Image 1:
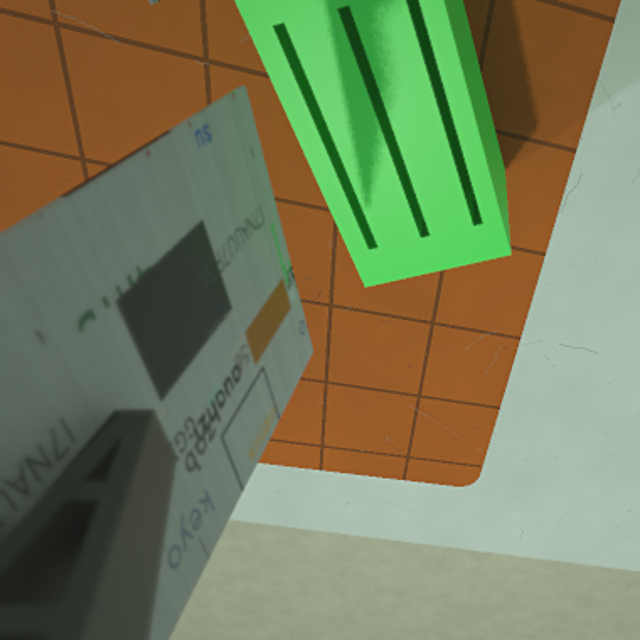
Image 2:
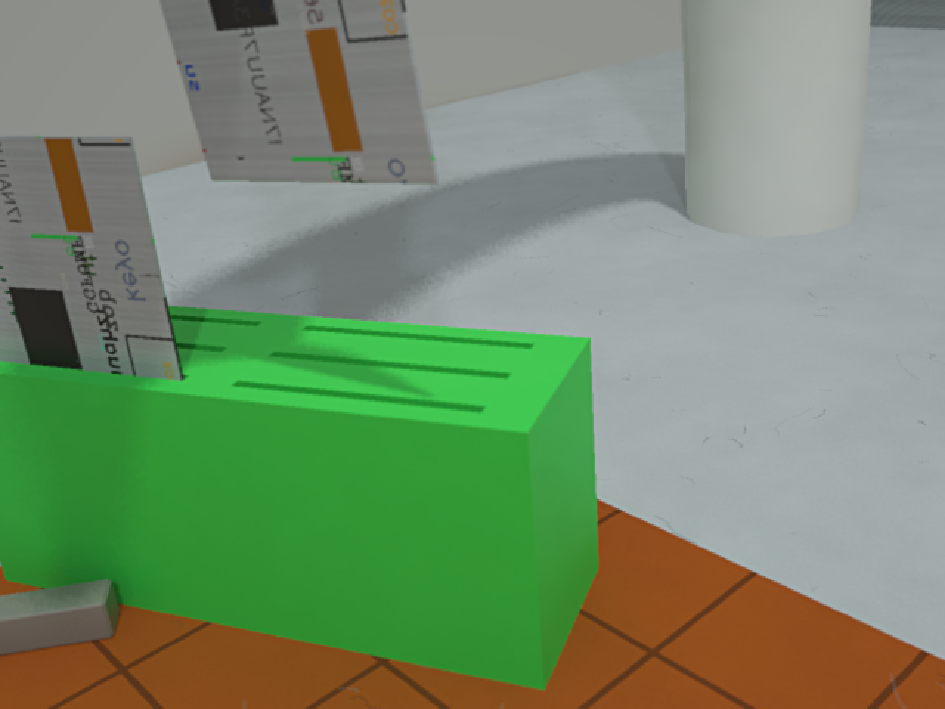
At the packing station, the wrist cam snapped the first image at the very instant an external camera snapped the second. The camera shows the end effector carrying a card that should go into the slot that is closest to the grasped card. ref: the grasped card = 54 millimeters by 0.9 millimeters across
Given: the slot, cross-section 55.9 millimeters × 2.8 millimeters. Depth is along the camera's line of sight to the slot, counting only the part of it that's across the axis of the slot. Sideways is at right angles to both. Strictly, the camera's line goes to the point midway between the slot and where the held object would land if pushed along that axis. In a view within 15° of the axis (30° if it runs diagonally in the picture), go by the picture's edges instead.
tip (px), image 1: [282, 235]
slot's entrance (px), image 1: [331, 149]
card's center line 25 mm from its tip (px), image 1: [234, 296]
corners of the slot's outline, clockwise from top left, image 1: [272, 25], [284, 22], [378, 247], [368, 249]
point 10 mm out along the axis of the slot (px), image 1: [324, 165]
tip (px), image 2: [316, 181]
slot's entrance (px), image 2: [353, 395]
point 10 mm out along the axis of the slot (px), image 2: [346, 350]
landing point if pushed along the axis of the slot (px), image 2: [348, 400]
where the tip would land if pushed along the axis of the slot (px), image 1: [323, 151]
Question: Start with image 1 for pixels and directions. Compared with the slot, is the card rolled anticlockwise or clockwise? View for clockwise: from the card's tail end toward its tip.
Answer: clockwise
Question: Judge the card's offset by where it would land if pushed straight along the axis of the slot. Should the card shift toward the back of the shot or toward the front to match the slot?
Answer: Toward the front
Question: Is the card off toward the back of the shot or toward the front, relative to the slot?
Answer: Toward the back
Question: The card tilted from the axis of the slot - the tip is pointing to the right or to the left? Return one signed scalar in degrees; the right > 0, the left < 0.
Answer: +5
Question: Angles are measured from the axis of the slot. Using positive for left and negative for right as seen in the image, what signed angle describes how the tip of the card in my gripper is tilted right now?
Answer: -5°
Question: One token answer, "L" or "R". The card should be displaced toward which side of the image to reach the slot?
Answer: R
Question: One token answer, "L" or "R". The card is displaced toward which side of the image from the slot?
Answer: L
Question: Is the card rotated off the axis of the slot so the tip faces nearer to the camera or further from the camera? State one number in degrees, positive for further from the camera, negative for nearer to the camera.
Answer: +1
